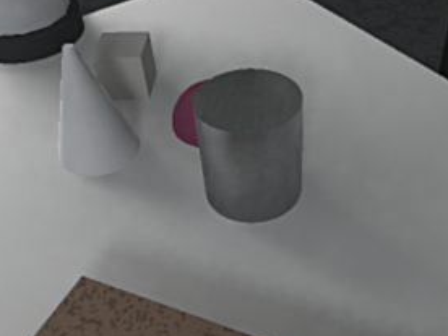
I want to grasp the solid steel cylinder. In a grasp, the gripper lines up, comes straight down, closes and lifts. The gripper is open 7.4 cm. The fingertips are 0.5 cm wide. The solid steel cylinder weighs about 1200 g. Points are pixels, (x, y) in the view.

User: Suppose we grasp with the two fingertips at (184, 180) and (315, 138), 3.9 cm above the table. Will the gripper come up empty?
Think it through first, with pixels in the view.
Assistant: Way in: clear.
The fingers overlap it by 2.4 cm from their tips.
They meet a corner or a slope.
That's too steep for friction to hold.
Answer: Yes.
